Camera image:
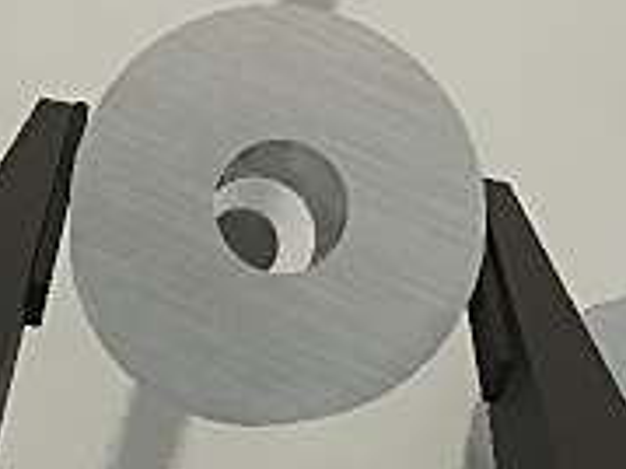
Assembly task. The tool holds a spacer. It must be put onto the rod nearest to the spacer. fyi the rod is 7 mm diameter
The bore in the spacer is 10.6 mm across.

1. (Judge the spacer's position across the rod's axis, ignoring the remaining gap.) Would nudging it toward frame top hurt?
No
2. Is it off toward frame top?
No
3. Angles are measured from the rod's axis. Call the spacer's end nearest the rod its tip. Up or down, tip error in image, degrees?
Up 2°
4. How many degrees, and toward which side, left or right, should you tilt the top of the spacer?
3 degrees, right
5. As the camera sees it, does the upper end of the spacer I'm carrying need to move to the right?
Yes
